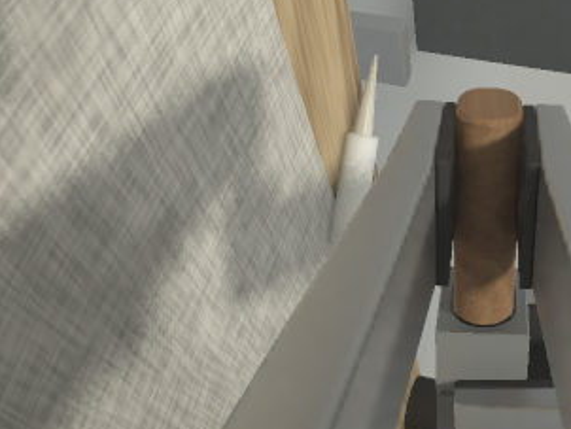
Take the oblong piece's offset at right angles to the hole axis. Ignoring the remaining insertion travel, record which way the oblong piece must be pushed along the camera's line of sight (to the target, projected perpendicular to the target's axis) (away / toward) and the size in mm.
Away, 3 mm
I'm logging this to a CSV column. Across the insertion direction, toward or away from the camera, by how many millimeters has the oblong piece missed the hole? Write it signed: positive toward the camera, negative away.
3
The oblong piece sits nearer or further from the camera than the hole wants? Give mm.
Nearer, 3 mm.
